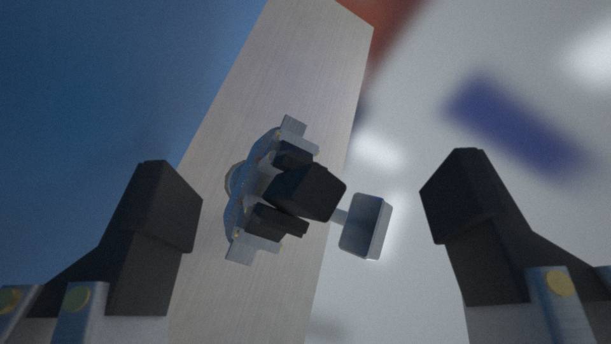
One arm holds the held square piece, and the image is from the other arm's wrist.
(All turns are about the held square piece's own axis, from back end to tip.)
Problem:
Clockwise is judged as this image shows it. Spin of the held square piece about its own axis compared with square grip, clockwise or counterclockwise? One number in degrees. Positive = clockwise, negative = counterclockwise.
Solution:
13
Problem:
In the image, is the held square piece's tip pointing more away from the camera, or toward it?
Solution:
toward
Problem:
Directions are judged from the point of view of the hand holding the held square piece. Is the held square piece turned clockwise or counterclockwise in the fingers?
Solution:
counterclockwise
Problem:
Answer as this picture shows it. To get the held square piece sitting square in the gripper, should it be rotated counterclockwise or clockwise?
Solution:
counterclockwise
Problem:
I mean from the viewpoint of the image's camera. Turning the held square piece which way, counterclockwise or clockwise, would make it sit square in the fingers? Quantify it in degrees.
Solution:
counterclockwise, 13°
